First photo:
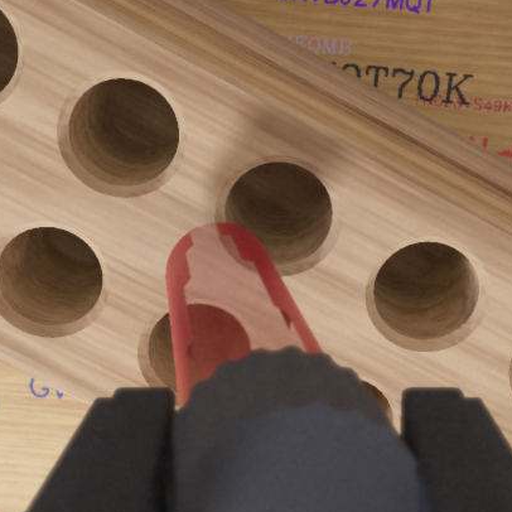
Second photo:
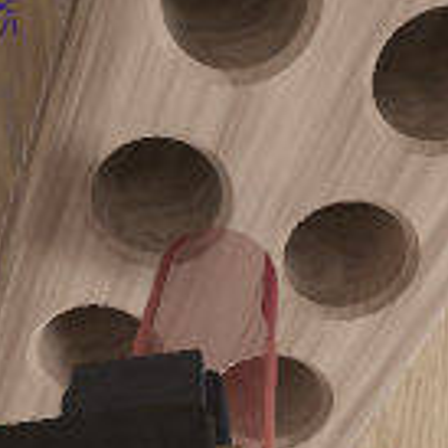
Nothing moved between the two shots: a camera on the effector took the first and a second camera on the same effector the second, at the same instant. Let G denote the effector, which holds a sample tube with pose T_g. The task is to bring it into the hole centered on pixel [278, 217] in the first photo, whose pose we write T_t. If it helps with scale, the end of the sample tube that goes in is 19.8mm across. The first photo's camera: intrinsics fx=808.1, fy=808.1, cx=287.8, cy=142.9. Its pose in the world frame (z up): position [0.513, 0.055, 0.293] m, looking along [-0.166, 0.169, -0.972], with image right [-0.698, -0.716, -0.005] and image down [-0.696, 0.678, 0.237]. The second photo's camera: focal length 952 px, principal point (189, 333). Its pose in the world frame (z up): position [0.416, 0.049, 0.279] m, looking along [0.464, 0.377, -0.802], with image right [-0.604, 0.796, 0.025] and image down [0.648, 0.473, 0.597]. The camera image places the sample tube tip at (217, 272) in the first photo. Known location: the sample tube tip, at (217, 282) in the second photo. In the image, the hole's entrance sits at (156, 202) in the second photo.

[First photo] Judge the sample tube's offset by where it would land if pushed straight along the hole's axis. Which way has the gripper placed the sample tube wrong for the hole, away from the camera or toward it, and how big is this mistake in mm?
Away from the camera, 9.6 mm.
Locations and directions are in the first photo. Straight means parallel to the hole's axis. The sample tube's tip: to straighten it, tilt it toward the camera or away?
Toward, by 7°.
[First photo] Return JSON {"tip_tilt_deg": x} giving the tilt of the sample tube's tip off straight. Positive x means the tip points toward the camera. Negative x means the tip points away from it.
{"tip_tilt_deg": -7}
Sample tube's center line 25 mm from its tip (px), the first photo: (233, 318)
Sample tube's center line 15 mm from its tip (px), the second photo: (210, 322)
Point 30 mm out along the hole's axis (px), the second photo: (156, 307)
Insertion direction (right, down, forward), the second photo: [-0.02, -0.60, 0.80]
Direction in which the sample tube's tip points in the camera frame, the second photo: [0.09, -0.45, 0.89]
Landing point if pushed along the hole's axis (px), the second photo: (214, 253)
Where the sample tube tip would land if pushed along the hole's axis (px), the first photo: (221, 254)
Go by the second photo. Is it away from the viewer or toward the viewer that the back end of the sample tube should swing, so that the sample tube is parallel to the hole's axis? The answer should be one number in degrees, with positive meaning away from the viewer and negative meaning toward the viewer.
10
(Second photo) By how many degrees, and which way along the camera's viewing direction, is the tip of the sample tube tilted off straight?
10° away from the camera
